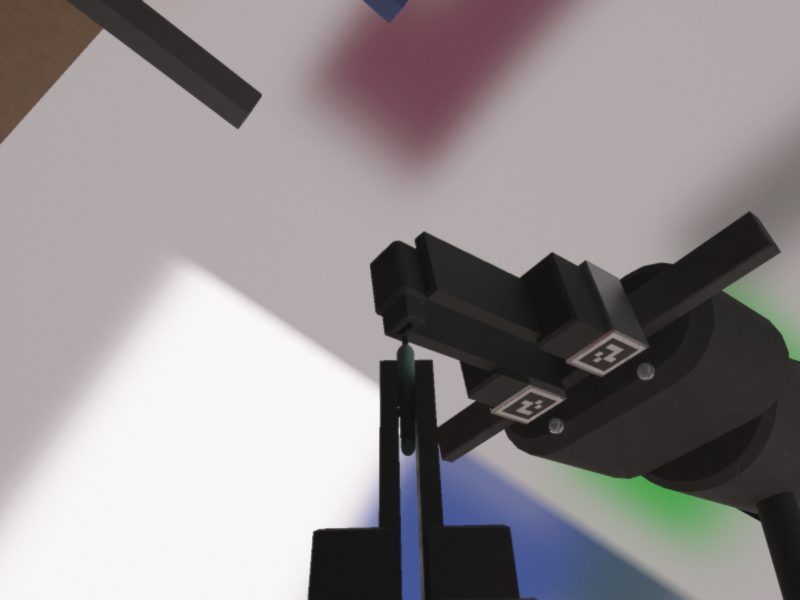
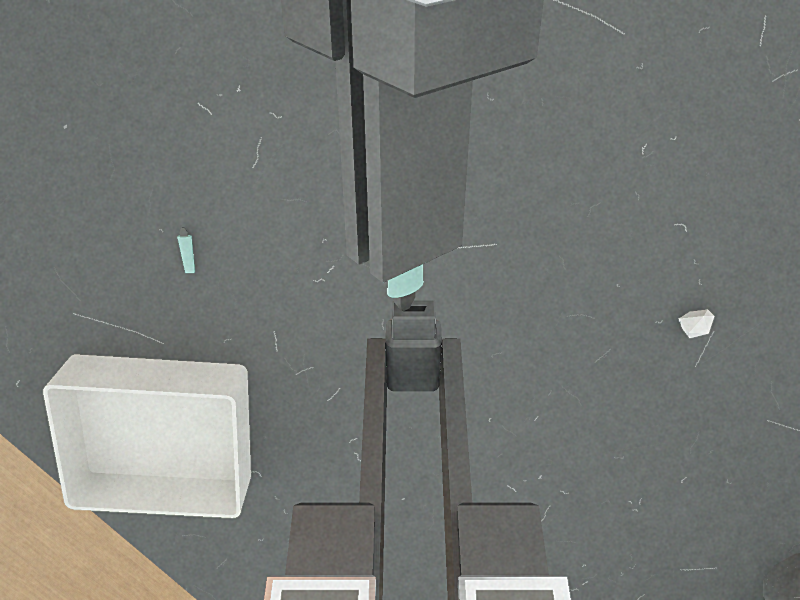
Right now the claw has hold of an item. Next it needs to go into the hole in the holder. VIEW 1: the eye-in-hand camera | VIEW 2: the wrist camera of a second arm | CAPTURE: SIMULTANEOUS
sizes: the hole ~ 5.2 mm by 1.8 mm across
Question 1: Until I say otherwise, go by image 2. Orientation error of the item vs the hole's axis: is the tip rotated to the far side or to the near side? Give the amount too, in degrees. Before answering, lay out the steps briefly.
Tip at (405, 309)
10 mm back along its center line: (405, 269)
If it were straight, that would be at (405, 273)
The difference has a component of 4.5 px to the far side
At about 3.48 px/mm, that's 4.5 / 3.48 = 1.3 mm
Its tail end leans asin(1.3 / 10) = 7° that way, so its tip points to the near side
Answer: 7° to the near side
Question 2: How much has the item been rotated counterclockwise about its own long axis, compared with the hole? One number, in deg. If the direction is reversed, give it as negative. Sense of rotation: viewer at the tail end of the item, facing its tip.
+39
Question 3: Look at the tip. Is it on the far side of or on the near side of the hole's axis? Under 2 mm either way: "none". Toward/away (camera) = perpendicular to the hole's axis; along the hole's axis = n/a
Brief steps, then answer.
Image 2: tip at (405, 309), hole at (413, 308)
Image 1: tip at (404, 338), hole at (404, 329)
Let g be the gap along the axis, d the offset away from image 2's camera, and s the offset to the right in image 2
s ≈ -1.7 mm
In image 2 it looks -0.2 mm out along the axis: 0.69 g + 0.72 d + 0.01 s = -0.2
In image 1 it looks 2.2 mm out along the axis: 0.8 g - 0.43 d - 0.42 s = 2.2
Solving: g = 1.1 mm, d = -1.3 mm
Answer: none
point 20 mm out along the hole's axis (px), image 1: (416, 402)
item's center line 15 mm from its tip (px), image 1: (406, 389)
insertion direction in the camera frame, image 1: [-0.12, -0.76, 0.64]
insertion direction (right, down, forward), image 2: [0.00, 0.71, 0.70]
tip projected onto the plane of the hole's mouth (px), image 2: (405, 312)
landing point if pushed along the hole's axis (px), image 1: (404, 335)
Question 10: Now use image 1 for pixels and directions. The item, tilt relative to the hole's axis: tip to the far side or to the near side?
far side
